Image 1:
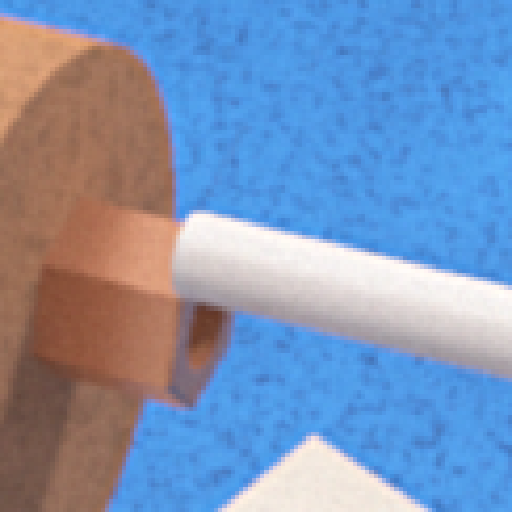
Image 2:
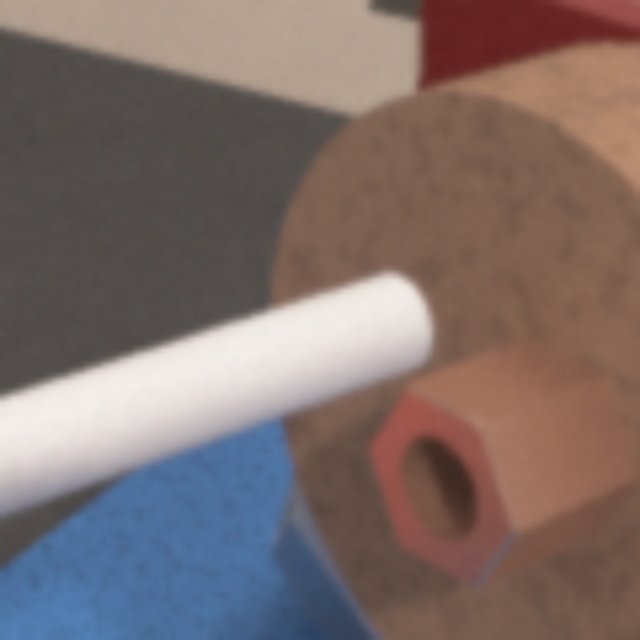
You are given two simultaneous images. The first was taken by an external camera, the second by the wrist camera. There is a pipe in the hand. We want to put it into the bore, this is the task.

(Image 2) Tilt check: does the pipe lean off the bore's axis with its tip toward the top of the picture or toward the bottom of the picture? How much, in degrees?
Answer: 1° down
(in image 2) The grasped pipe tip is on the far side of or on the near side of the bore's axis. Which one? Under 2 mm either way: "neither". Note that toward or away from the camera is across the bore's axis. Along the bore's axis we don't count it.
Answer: near side
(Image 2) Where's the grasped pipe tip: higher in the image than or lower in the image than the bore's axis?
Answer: higher
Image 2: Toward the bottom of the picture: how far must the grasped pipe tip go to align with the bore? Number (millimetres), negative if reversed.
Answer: 13
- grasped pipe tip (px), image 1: [189, 254]
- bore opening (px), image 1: [207, 322]
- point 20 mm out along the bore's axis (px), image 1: [411, 374]
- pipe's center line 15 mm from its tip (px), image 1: [345, 293]
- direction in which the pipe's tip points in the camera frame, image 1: [-0.94, -0.22, 0.26]
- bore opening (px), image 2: [438, 488]
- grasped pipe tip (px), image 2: [398, 322]
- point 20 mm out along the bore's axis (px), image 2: [242, 572]
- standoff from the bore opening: 1 mm
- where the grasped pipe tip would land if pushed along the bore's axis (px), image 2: [409, 318]
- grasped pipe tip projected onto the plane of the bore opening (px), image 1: [177, 251]
